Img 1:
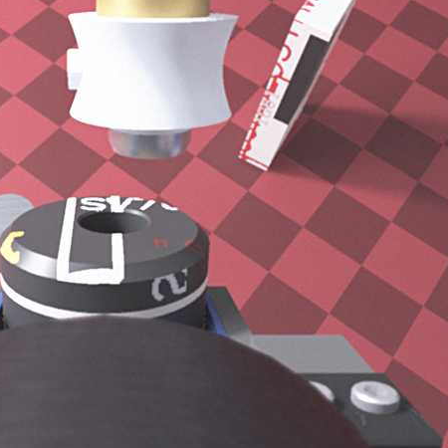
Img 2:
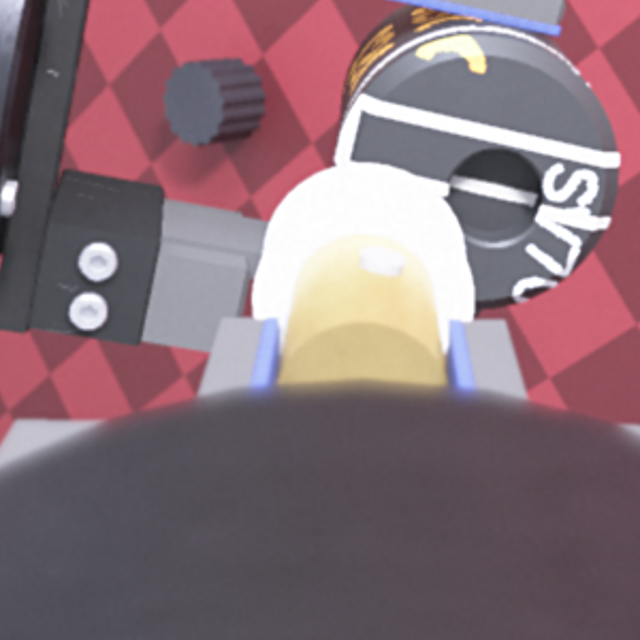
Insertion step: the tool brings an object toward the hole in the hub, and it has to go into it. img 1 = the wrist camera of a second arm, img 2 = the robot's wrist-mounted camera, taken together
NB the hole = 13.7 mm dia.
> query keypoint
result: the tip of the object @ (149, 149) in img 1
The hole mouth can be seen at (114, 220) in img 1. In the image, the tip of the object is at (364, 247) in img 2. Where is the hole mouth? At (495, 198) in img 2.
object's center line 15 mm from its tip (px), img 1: (151, 54)
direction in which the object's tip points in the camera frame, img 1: [0.00, 0.93, 0.37]
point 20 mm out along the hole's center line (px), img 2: (508, 240)
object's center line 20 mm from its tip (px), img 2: (363, 299)
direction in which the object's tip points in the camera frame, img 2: [0.00, -0.27, 0.96]
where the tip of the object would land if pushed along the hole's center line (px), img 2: (364, 206)
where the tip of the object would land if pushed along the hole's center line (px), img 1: (146, 256)
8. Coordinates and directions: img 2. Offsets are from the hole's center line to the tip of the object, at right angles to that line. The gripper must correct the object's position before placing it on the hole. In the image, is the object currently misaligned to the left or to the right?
To the left
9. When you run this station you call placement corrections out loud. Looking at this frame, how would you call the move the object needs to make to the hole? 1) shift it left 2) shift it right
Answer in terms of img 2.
2
